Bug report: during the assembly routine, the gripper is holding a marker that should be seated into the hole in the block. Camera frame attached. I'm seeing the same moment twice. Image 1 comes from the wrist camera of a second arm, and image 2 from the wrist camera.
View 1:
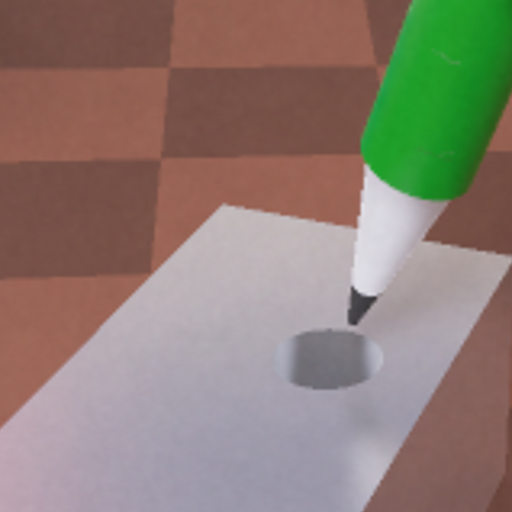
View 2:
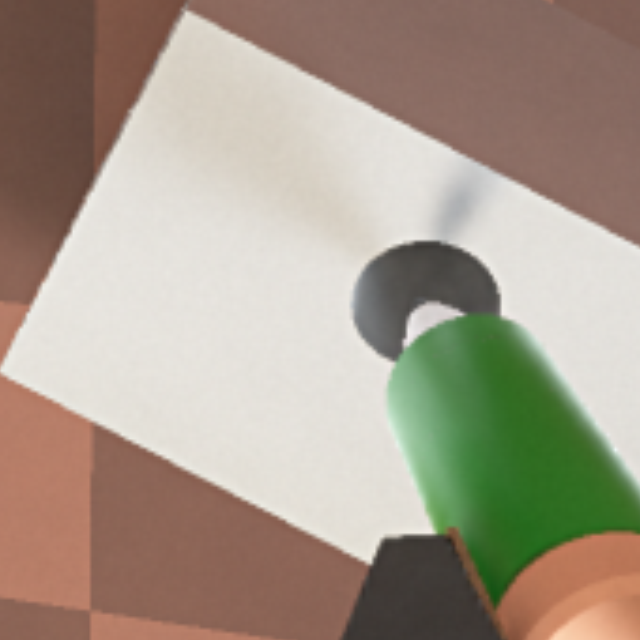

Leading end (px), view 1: (352, 321)
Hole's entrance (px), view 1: (327, 358)
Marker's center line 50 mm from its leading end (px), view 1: (465, 41)
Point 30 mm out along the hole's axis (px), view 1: (321, 169)
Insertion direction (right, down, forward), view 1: [-0.06, 0.83, 0.56]
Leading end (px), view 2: (419, 304)
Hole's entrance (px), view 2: (425, 306)
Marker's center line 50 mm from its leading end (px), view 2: (509, 466)
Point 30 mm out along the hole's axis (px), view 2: (385, 464)
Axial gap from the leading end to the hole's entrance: 5.9 mm
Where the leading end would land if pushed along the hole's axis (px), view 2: (426, 276)
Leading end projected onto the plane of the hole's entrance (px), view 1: (353, 356)
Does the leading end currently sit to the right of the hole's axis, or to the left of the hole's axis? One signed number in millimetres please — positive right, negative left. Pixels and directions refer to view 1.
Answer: 3.7
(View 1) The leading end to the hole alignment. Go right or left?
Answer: Left
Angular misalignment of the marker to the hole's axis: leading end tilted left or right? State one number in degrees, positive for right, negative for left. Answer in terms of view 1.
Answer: -16
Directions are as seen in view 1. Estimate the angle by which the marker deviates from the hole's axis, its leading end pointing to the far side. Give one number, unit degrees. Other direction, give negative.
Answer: 14
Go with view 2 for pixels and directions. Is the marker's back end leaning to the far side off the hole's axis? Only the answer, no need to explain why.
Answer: No
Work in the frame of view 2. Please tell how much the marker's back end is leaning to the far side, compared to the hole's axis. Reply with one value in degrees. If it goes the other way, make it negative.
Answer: -18
